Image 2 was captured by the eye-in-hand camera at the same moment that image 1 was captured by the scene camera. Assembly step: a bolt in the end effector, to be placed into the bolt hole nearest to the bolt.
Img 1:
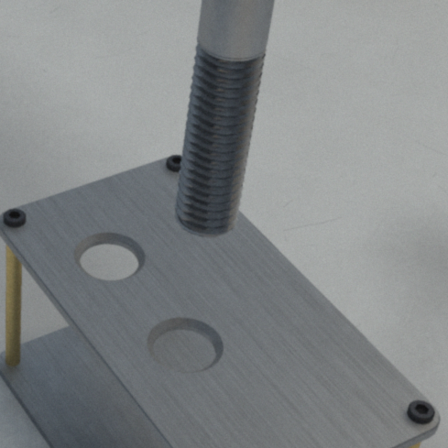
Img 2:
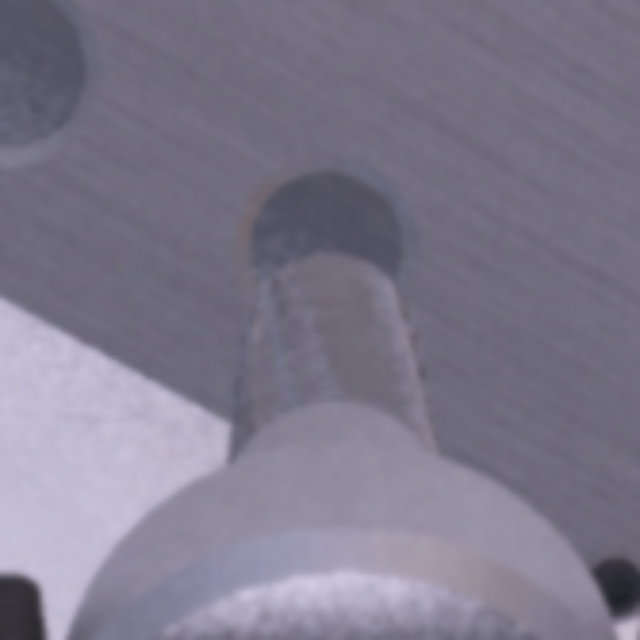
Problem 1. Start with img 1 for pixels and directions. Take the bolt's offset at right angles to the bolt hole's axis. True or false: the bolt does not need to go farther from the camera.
True
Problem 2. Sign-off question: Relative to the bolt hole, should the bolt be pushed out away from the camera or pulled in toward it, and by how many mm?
In toward the camera, 0.8 mm
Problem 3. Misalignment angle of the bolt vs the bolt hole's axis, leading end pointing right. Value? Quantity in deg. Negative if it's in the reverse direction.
-0.2
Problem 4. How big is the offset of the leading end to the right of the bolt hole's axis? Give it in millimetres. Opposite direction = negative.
0.5
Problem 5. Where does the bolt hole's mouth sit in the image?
(185, 344)
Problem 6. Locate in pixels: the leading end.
(205, 218)
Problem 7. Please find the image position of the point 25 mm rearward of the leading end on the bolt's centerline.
(217, 138)
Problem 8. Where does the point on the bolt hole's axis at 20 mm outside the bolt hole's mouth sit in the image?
(192, 291)
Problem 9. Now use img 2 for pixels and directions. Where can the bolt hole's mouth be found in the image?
(326, 252)
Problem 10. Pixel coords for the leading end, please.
(329, 337)
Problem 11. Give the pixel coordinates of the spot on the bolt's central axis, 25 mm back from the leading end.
(331, 408)
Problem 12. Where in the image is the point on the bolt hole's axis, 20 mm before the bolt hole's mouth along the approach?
(326, 290)
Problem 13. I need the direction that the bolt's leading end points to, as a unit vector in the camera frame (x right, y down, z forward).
[0.00, -0.39, 0.92]
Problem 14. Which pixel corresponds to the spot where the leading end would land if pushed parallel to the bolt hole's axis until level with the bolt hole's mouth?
(328, 243)
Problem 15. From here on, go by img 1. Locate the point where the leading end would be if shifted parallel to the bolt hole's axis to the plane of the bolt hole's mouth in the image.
(187, 342)
